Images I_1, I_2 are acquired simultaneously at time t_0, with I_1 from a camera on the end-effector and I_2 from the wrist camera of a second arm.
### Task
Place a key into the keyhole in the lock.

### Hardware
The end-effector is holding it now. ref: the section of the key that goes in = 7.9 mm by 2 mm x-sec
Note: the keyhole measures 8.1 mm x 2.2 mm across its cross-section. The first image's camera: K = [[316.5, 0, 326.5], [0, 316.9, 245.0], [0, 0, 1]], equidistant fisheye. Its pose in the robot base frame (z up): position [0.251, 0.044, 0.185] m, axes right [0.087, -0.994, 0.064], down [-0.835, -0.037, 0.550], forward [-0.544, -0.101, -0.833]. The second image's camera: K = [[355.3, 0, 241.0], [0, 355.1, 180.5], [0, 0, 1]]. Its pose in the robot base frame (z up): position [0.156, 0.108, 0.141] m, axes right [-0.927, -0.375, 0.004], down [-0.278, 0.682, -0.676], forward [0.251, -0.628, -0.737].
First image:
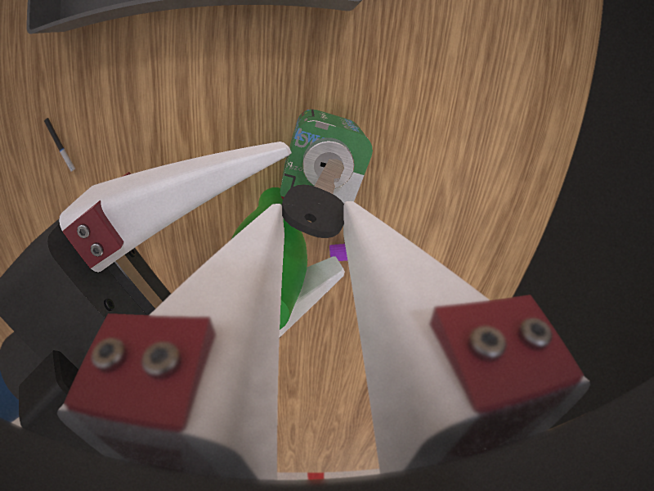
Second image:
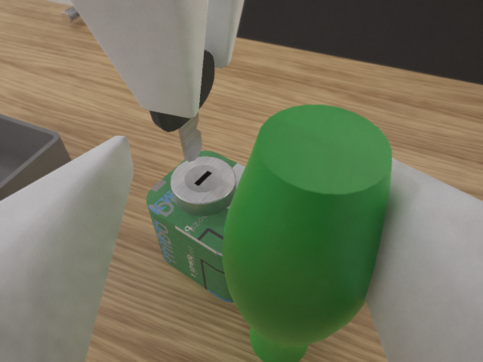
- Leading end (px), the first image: [338, 161]
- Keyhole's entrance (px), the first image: [328, 166]
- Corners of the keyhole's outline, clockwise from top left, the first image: [321, 161], [337, 166], [336, 170], [319, 166]
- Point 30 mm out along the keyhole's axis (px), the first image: [334, 191]
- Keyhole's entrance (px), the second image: [203, 178]
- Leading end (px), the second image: [194, 156]
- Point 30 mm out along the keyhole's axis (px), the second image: [195, 112]
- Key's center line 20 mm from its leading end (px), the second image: [189, 127]
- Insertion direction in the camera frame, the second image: [0.00, 0.68, 0.74]
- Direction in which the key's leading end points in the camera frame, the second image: [-0.05, 0.40, 0.92]
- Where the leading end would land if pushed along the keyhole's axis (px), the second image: [196, 169]
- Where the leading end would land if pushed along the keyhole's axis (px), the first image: [336, 157]
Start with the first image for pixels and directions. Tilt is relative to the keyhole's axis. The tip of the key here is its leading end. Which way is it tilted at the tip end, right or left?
right
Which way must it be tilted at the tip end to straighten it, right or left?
left
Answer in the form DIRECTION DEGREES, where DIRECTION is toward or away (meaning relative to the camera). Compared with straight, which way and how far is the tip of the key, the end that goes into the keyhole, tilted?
toward 3.7
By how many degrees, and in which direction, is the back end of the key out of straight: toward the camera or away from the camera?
3.7°, away from the camera
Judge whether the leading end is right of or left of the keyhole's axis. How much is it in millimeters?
Right, 4.6 mm
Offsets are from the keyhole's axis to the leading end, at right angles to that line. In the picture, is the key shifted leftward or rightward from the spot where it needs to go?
It's shifted rightward.
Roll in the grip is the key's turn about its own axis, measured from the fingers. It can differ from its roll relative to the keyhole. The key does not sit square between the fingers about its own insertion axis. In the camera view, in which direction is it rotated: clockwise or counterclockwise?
Clockwise
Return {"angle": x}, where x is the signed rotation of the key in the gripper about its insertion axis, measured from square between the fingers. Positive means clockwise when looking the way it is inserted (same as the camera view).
{"angle": 18.5}
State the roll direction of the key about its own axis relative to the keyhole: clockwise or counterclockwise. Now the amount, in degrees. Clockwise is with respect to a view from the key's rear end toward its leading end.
Clockwise, 1.9°
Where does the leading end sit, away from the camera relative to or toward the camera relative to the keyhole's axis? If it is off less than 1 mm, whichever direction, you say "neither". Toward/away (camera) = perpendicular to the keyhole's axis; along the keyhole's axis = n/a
Toward
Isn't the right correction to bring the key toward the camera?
No
